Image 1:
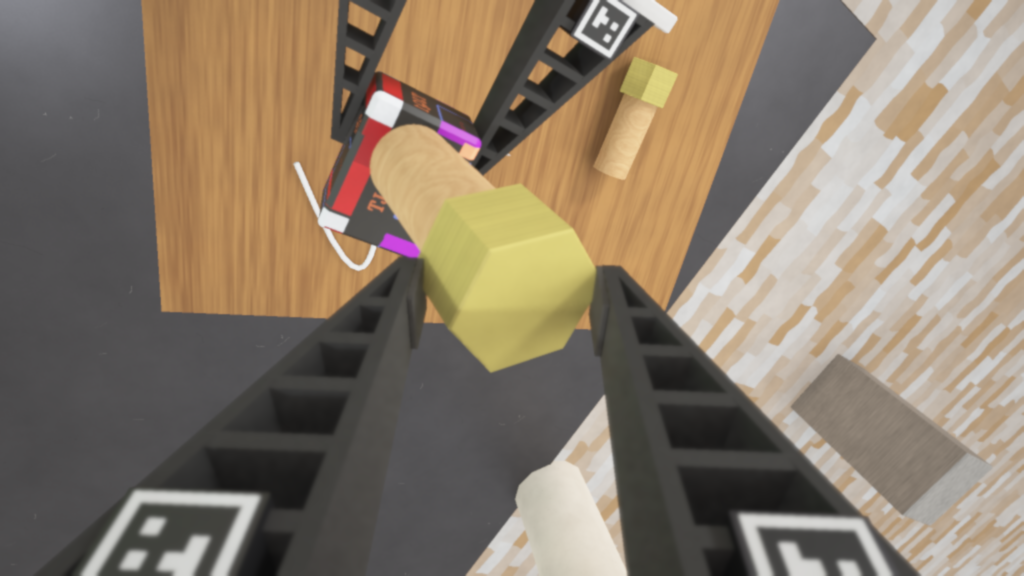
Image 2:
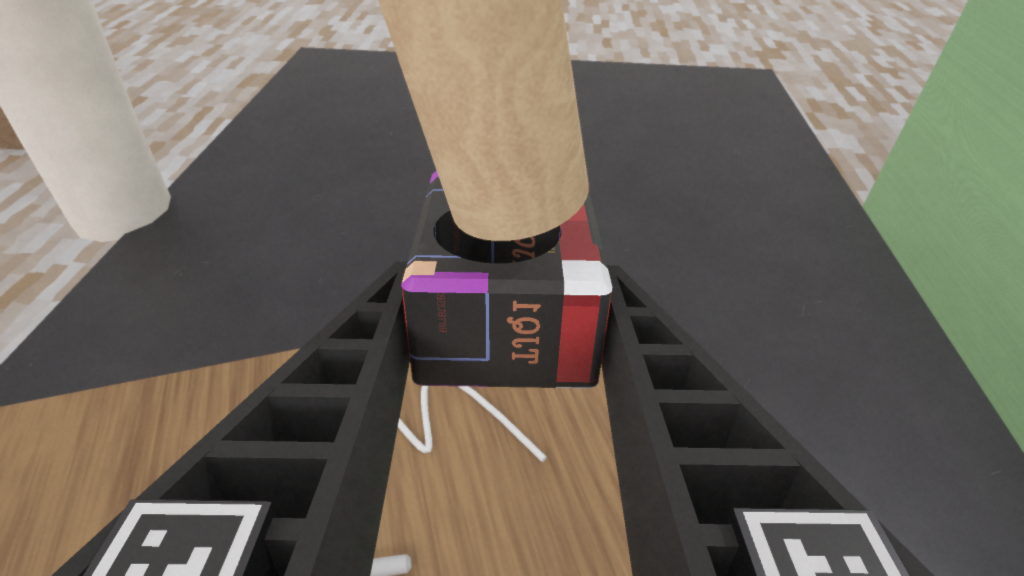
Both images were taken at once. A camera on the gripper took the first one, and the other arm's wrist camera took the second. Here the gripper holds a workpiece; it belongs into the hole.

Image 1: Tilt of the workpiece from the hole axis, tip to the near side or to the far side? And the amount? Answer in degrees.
Near side, 1°
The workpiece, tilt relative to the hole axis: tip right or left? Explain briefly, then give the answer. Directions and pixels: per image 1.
Tip at (410, 165)
50 mm back along its center line: (472, 236)
If it were straight, that would be at (422, 244)
The difference has a component of 50.7 px right
At about 3.9 px/mm, that's 50.7 / 3.9 = 13.0 mm
Its back end leans asin(13.0 / 50) = 15° that way, so its tip points left
Answer: Left
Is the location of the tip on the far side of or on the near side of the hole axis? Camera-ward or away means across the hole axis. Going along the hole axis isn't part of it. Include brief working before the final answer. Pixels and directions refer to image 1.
Image 1: tip at (410, 165), hole at (412, 173)
Image 2: tip at (519, 196), hole at (497, 229)
Let g be the gap along the axis, d the offset away from image 1's camera, and s the offset to the right in image 1
s ≈ -0.1 mm
In image 1 it looks -2.6 mm out along the axis: 0.41 g + 0.91 d = -2.6
In image 2 it looks 6.2 mm out along the axis: 0.87 g + 0.42 d - 0.25 s = 6.2
Solving: g = 10.8 mm, d = -7.7 mm
Answer: Near side
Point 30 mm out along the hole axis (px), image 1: (418, 213)
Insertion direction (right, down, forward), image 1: [-0.20, -0.57, 0.80]
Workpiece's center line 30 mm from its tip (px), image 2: (480, 37)
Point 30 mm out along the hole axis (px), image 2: (498, 83)
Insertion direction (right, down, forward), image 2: [-0.02, 0.82, 0.58]
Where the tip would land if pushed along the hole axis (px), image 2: (517, 245)
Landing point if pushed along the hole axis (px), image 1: (408, 152)
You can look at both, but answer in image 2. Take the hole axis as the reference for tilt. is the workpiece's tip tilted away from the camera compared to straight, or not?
yes
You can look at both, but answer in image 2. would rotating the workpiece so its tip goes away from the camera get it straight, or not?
no
